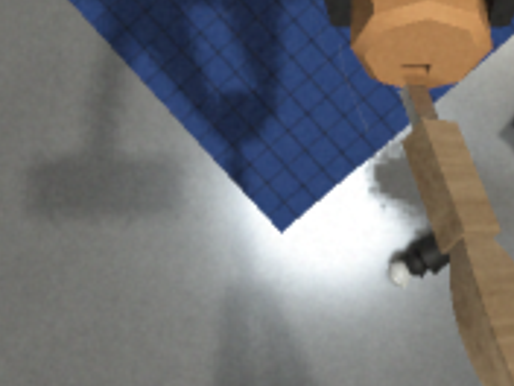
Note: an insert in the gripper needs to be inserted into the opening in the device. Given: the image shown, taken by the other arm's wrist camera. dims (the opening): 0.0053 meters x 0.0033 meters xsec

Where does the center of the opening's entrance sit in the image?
[415, 69]
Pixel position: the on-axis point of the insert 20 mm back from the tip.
[448, 182]
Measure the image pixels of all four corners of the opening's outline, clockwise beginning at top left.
[401, 63], [430, 63], [429, 74], [400, 74]
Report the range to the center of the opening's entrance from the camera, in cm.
15.0 cm
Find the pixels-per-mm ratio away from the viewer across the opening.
3.3
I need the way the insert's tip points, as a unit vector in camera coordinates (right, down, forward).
[-0.25, -0.79, 0.55]
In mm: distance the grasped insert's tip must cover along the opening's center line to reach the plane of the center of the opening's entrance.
3.9 mm
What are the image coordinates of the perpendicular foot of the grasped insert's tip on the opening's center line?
[416, 86]
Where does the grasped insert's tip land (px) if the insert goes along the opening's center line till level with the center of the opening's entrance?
[411, 72]
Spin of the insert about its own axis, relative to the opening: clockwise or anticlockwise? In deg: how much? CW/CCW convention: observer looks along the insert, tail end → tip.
Can't tell exactly from this view: somewhere between 62° clockwise and 18° clockwise. I'd look again from closer, or from another side.
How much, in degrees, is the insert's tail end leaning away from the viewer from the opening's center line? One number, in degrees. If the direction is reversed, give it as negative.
3
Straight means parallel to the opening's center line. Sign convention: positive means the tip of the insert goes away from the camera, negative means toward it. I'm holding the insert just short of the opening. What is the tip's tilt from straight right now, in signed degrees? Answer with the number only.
-3
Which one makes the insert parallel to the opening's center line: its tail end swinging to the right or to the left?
Left
